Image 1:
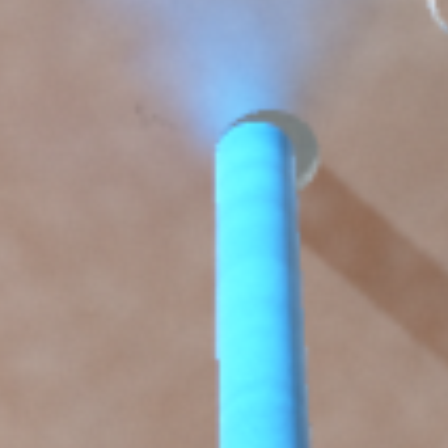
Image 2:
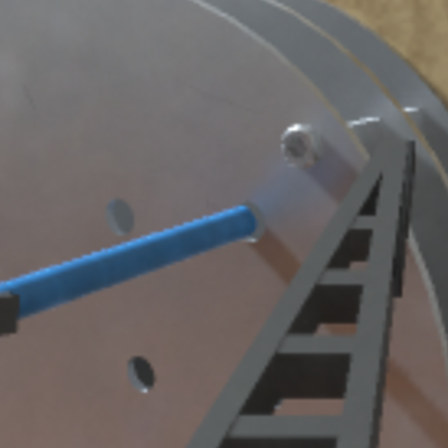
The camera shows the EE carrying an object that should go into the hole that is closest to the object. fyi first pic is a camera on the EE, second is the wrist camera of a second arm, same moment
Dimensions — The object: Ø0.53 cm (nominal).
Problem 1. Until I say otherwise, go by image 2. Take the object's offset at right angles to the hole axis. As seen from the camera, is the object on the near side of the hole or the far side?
far
